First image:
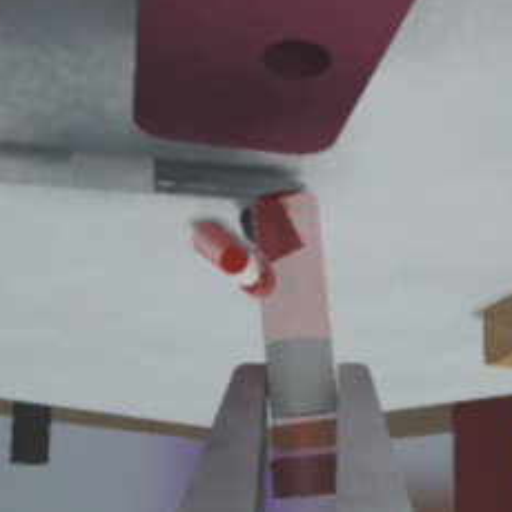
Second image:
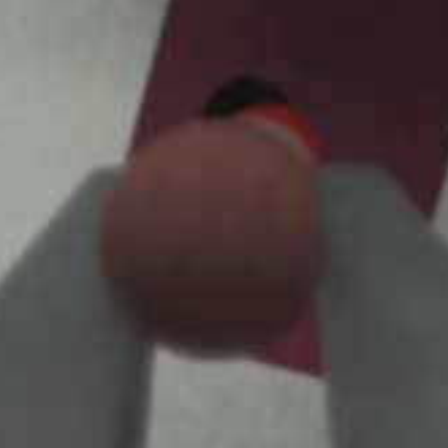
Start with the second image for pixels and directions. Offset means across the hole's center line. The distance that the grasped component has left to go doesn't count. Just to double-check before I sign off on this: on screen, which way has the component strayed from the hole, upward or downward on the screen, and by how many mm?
Upward, 0.9 mm
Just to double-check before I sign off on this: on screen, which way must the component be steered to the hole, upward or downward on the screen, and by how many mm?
Downward, 0.9 mm
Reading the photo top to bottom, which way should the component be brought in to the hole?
Toward the bottom
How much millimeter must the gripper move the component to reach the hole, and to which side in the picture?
1.6 mm to the left
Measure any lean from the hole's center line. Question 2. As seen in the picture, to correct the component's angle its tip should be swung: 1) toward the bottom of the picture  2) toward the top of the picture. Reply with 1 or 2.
2
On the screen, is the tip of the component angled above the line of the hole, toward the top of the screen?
No
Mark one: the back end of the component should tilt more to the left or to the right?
right
